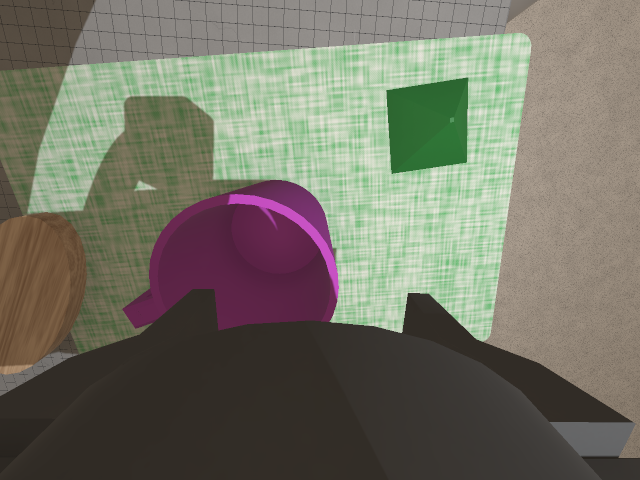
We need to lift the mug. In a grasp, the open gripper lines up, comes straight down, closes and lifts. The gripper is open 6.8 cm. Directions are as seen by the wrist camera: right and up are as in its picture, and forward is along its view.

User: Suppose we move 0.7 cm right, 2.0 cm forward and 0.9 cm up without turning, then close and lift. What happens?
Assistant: It's held firmly, and lifts cleanly.

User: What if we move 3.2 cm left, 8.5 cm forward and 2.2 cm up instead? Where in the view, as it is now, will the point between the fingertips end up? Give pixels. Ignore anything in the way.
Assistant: (269, 246)

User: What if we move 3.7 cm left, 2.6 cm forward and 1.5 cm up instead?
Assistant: (233, 265)

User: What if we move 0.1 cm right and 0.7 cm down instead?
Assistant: (314, 334)

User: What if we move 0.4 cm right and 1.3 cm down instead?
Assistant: (322, 350)

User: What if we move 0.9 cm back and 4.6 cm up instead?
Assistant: (310, 183)

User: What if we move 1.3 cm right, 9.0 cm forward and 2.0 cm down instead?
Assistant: (333, 305)

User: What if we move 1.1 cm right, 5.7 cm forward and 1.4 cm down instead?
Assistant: (333, 310)
